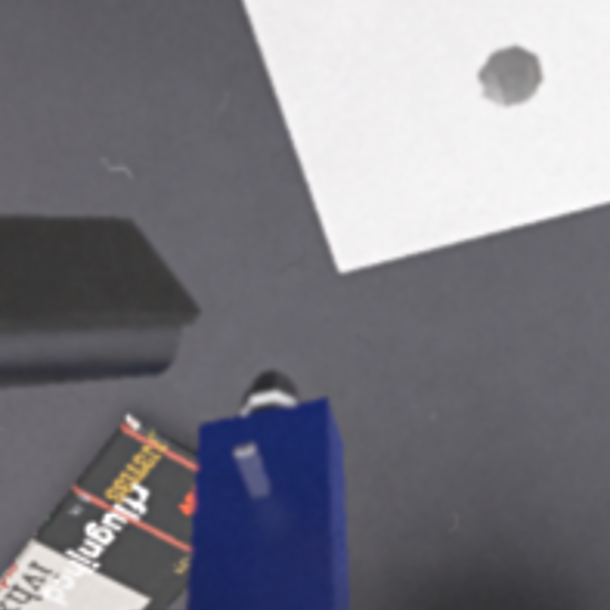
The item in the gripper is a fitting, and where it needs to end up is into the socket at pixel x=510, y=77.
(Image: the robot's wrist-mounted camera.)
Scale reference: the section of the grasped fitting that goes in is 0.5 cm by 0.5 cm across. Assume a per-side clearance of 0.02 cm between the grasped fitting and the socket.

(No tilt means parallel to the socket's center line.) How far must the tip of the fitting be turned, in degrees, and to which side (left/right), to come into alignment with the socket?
2 degrees, right

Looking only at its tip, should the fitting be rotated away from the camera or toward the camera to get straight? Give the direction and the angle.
Away from the camera, 4°

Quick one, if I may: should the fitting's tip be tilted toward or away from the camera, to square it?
Away

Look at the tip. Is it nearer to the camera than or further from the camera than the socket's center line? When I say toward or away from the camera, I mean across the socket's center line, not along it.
further

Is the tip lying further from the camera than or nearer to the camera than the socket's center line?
further
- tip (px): (272, 382)
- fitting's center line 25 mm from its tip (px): (269, 583)
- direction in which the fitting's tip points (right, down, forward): [0.00, -0.71, 0.71]
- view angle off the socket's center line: 24°
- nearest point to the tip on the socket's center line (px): (520, 127)
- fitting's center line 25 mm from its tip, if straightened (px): (255, 566)
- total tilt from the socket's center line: 5°
